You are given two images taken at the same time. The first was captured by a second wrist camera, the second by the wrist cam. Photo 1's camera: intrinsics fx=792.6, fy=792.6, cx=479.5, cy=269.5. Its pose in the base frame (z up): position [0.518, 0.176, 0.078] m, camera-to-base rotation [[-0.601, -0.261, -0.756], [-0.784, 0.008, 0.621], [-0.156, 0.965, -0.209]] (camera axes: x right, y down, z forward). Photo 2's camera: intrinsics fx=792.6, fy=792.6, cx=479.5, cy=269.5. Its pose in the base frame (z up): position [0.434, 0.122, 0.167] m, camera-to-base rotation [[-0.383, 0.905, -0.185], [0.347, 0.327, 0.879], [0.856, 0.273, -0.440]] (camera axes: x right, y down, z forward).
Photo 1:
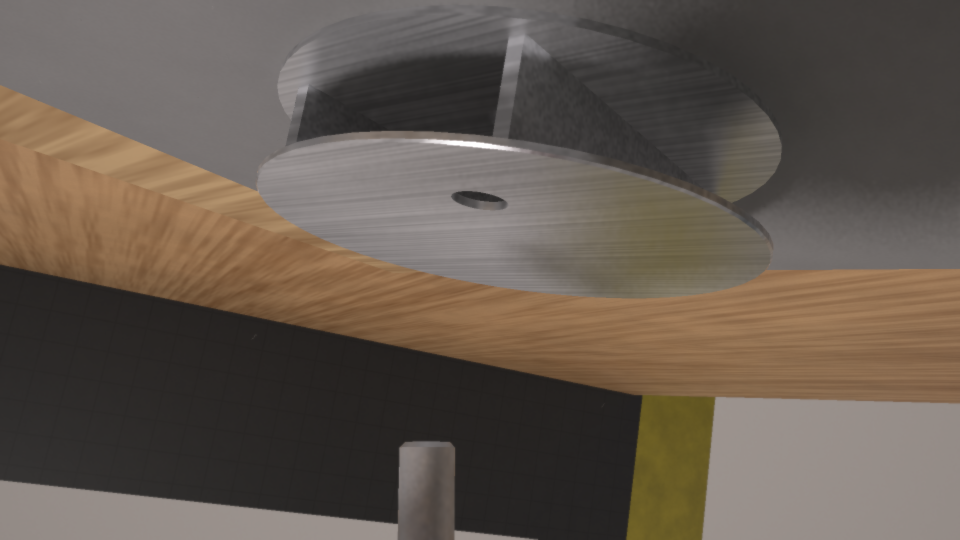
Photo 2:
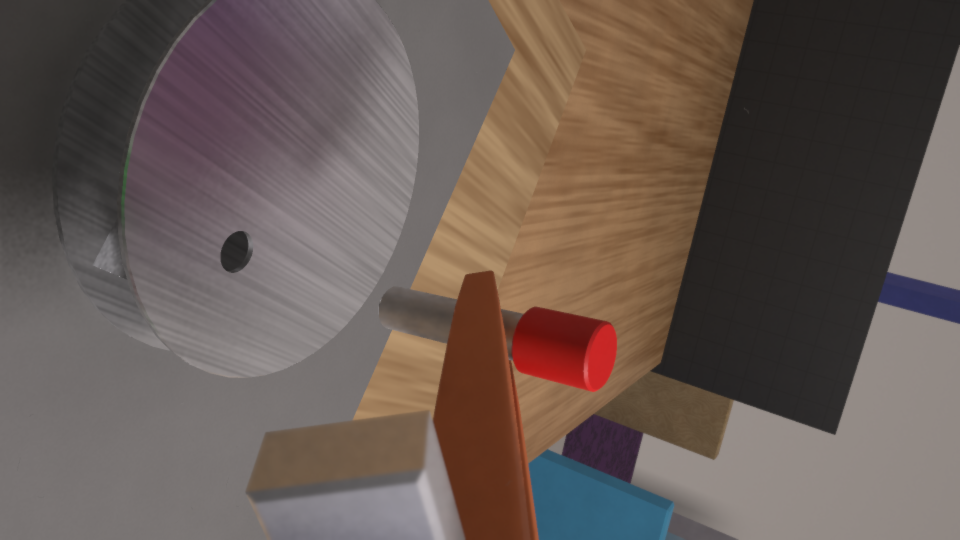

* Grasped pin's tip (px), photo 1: (427, 442)
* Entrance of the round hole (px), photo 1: (479, 200)
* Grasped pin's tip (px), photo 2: (390, 306)
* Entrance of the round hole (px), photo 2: (237, 251)
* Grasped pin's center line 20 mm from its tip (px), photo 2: (468, 325)
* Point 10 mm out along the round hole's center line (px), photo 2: (269, 263)
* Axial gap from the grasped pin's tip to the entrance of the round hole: 41.5 mm
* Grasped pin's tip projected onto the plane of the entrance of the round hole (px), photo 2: (246, 254)
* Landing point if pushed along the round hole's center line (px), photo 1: (467, 203)
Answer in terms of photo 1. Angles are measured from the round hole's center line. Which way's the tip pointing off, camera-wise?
Away from the camera.
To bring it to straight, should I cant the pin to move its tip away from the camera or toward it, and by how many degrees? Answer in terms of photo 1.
Tip toward the camera, 2°
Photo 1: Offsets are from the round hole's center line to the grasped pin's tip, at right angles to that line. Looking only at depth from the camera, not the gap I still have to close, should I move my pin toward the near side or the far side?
Toward the near side.
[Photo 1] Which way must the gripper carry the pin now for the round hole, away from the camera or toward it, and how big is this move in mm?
Toward the camera, 2.4 mm.
